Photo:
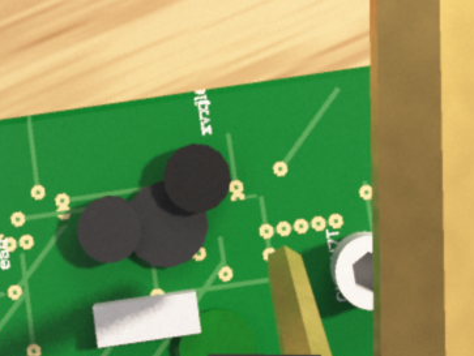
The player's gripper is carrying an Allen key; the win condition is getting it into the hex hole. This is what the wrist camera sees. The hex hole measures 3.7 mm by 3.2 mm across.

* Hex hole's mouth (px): (371, 272)
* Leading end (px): (284, 264)
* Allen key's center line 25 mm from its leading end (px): (302, 343)
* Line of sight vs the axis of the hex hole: 9.3°
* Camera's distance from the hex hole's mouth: 12.2 cm
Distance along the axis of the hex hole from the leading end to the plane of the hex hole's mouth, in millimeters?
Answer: Hard to tell from nearly end-on: probably 6 to 19 mm. A look from the side would settle it.
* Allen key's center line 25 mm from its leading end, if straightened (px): (310, 305)
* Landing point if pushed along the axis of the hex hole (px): (277, 253)
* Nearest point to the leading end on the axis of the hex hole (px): (386, 285)
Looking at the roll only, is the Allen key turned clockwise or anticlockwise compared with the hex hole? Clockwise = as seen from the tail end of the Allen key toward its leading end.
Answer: Clockwise
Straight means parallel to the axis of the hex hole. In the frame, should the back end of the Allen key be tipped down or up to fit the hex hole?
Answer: up
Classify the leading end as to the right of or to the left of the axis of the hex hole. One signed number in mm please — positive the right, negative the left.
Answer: -8.2
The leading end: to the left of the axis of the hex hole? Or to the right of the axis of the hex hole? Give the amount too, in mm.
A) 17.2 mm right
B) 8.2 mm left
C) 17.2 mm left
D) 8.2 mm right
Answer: B
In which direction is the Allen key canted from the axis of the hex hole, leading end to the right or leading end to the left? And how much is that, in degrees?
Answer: Right, 1.2°
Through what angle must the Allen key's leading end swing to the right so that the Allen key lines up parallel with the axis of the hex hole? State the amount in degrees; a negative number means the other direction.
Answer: -1.2
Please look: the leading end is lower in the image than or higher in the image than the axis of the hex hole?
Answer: Higher
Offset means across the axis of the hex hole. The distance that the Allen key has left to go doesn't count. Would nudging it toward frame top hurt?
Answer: Yes
